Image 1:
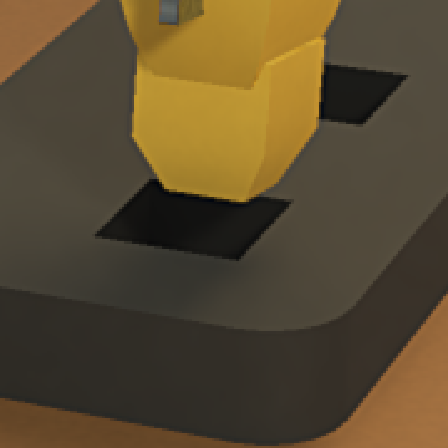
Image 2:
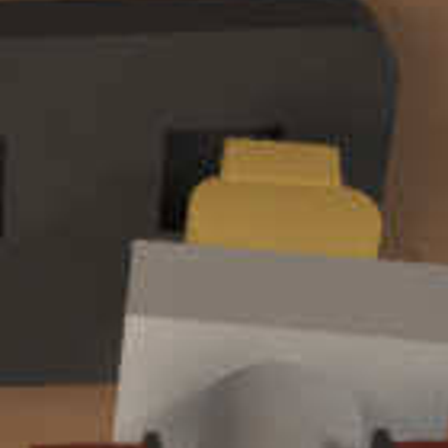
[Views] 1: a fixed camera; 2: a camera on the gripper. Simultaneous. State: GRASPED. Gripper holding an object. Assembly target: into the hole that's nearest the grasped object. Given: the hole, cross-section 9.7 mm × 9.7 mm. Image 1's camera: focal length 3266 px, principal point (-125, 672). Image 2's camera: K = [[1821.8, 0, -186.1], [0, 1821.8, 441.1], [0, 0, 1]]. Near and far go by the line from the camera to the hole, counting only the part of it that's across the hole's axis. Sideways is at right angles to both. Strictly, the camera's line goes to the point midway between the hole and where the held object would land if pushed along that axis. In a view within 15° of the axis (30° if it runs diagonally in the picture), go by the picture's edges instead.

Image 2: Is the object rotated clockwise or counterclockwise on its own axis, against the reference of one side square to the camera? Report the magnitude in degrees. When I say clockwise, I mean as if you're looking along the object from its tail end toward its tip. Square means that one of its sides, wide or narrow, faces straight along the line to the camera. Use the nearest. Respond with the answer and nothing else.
Clockwise, 9 degrees

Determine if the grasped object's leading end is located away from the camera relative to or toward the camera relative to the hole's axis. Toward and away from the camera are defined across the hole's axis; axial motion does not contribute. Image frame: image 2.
Toward

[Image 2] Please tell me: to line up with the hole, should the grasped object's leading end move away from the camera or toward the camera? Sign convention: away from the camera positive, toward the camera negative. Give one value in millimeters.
1.7

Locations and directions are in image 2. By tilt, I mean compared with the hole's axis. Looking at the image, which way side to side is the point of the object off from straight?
Right

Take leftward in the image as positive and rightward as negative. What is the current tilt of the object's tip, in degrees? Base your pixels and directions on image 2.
-9°

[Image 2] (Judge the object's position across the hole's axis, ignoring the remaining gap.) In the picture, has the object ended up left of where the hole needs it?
No

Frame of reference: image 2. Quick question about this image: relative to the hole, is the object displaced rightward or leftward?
It's displaced rightward.
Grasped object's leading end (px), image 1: (221, 186)
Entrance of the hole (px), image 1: (193, 218)
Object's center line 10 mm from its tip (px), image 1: (233, 22)
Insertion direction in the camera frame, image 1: [0.04, 0.85, 0.53]
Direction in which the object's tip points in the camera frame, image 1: [-0.03, 0.92, 0.40]
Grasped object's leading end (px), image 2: (273, 170)
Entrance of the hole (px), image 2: (220, 180)
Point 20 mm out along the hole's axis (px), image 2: (261, 312)
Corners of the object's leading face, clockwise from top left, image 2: (245, 139), (311, 144), (301, 200), (237, 195)
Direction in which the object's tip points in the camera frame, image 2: [0.19, -0.61, 0.77]
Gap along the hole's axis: 4.0 mm
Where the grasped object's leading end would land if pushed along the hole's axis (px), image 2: (265, 146)
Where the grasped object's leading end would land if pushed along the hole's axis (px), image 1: (220, 247)
